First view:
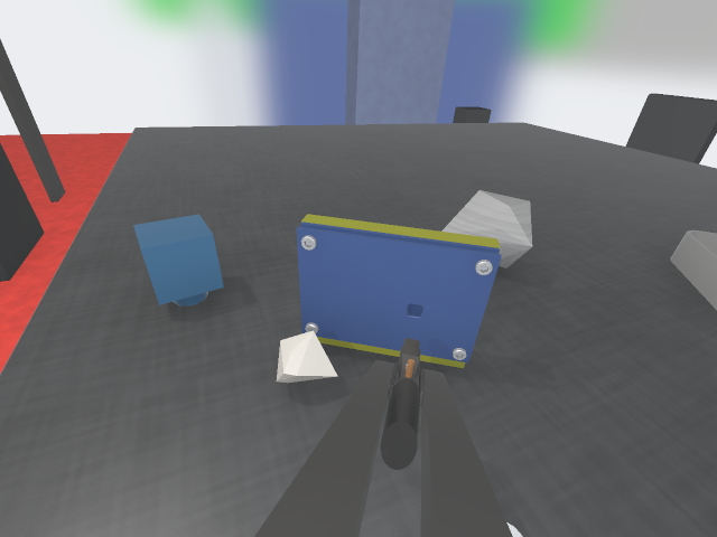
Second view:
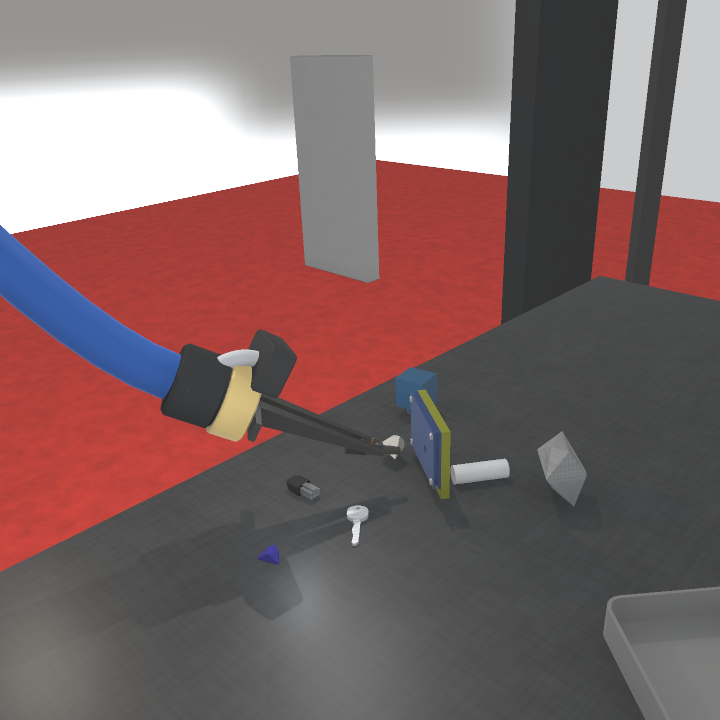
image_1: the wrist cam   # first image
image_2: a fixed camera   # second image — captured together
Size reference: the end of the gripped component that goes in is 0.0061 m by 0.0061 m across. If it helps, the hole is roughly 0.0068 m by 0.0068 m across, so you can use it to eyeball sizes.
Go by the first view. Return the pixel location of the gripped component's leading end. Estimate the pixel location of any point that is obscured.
[411, 345]
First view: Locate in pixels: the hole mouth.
[414, 310]
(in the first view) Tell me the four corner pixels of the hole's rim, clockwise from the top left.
[408, 303], [423, 306], [421, 317], [406, 315]
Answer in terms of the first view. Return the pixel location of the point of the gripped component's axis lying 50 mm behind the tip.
[398, 444]
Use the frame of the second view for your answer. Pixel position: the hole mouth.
[424, 448]
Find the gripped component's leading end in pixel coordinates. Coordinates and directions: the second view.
[399, 450]
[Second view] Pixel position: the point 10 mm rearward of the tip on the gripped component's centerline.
[389, 449]
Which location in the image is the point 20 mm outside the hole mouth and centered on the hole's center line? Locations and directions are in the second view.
[404, 451]
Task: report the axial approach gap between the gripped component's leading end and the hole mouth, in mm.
24 mm
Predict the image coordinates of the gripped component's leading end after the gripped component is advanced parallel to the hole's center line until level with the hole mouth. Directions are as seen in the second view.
[424, 447]
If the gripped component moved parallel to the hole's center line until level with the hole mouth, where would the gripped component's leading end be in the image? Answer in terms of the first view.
[415, 308]
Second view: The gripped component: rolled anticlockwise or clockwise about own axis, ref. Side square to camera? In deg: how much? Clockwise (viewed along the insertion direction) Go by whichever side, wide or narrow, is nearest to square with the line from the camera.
Hard to tell from this view: probably between 79° clockwise and 9° clockwise. I'd look again from closer, or from another side.
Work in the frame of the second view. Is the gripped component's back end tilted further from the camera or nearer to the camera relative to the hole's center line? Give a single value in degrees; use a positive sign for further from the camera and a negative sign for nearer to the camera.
-6
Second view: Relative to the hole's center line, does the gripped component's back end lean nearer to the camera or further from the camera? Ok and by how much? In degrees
nearer, 6°
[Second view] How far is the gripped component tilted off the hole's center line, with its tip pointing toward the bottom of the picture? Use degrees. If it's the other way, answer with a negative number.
12
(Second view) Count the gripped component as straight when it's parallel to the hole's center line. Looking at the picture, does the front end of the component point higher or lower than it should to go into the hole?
lower
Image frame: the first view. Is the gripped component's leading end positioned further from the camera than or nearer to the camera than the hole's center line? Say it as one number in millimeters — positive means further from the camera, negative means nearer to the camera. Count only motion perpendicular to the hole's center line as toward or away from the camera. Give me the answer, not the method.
-2
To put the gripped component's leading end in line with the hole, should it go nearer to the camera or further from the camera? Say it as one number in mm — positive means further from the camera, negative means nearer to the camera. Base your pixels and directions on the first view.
2
